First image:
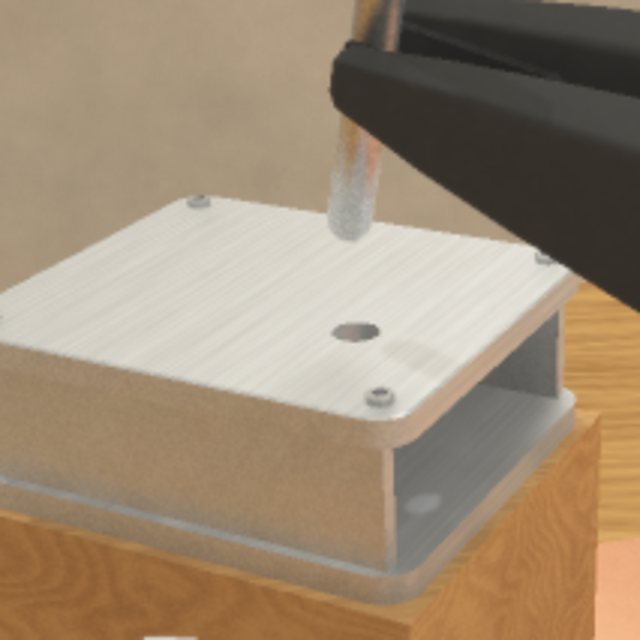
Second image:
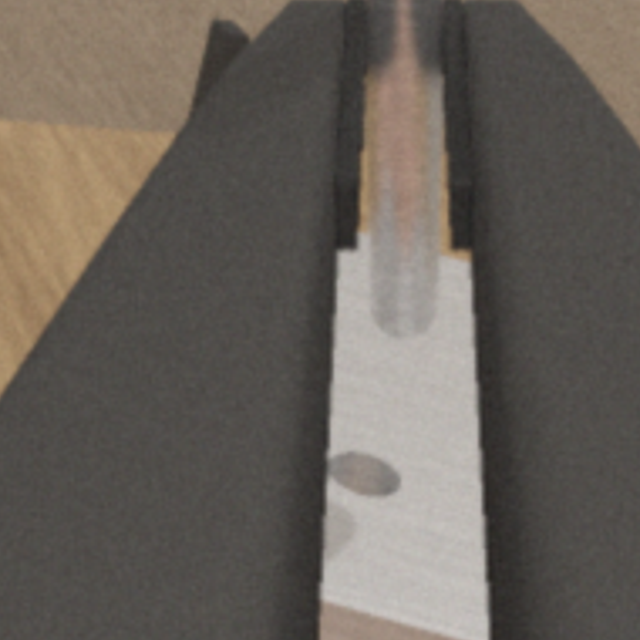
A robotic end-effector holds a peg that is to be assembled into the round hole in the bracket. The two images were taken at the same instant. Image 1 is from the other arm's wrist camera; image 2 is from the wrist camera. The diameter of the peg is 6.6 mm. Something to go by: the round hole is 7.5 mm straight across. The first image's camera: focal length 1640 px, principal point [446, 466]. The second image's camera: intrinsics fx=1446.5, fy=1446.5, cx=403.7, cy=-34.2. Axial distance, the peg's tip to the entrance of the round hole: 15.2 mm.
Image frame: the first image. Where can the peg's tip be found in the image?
[347, 236]
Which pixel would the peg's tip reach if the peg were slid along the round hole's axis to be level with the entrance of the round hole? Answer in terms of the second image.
[365, 469]
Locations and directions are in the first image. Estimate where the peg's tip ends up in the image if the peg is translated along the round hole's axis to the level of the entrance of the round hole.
[351, 331]
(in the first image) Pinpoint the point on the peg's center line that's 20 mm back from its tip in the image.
[362, 126]
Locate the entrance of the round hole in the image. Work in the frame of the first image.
[356, 332]
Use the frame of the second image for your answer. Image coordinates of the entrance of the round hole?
[364, 474]
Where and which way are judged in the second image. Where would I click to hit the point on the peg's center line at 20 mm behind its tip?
[404, 158]
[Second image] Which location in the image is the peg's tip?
[404, 330]
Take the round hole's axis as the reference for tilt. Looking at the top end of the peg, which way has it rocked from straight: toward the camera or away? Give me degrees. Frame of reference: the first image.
Toward the camera, 20°
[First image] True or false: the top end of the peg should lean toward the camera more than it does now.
False
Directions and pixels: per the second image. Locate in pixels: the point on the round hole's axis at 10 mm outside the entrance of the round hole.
[390, 382]
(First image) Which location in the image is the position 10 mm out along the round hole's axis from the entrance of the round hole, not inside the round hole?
[353, 270]
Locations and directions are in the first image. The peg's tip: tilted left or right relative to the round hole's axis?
Left
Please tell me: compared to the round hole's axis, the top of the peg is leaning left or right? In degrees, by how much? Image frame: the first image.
8 degrees right
